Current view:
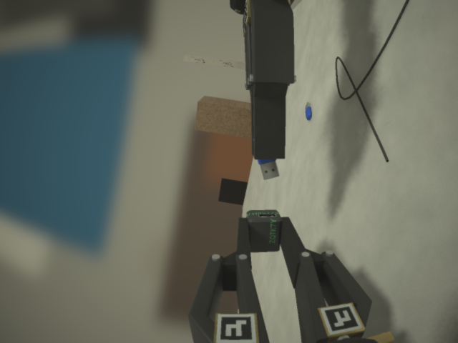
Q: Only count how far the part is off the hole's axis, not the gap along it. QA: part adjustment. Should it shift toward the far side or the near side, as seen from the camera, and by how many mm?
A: Near side, 5 mm
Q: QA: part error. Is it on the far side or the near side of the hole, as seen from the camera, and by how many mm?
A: Far side, 5 mm
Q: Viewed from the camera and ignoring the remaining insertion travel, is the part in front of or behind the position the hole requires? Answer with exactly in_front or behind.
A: behind
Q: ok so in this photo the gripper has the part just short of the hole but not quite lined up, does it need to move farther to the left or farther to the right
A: farther to the left
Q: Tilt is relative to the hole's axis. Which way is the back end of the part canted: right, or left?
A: It's canted left.
